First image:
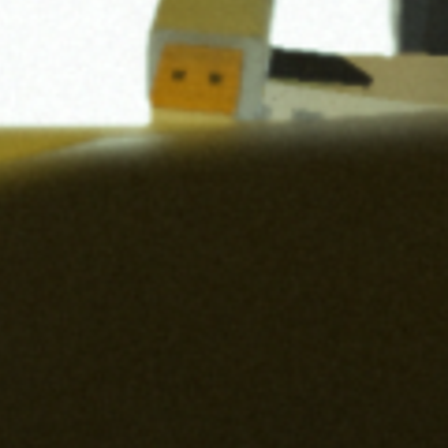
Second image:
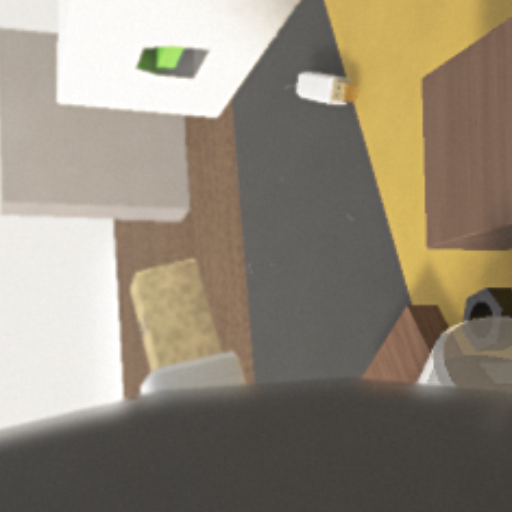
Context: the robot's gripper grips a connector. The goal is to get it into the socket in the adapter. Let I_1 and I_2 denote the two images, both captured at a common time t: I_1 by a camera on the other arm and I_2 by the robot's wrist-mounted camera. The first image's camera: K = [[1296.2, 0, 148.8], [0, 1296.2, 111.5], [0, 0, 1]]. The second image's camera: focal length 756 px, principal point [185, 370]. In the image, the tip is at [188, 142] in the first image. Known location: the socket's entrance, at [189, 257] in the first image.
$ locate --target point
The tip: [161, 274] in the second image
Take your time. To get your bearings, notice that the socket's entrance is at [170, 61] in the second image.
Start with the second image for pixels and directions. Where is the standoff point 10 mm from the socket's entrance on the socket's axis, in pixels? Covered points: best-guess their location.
[170, 141]
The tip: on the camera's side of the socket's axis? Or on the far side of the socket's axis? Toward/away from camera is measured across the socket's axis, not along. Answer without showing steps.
camera's side
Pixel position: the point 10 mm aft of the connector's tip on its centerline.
[182, 353]
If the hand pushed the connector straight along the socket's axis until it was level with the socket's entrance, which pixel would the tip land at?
[162, 58]
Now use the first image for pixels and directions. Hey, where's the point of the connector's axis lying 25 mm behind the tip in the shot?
[217, 13]
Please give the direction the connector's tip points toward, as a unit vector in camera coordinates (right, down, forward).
[-0.15, 0.54, -0.83]
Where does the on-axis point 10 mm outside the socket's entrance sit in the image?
[185, 202]
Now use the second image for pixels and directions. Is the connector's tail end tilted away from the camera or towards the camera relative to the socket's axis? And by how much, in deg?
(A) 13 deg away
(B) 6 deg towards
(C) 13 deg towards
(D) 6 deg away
B
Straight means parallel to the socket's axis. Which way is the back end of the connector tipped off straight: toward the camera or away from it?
The back end is tipped toward the camera.
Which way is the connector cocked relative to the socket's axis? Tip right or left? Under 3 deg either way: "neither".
left
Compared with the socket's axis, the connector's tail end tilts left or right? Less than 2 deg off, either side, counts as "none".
right
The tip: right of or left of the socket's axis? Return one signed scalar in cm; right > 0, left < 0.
-0.11
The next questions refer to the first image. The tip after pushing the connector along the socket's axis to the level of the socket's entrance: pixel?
[199, 272]
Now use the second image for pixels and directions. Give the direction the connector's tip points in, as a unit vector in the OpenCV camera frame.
[-0.25, -0.96, 0.14]
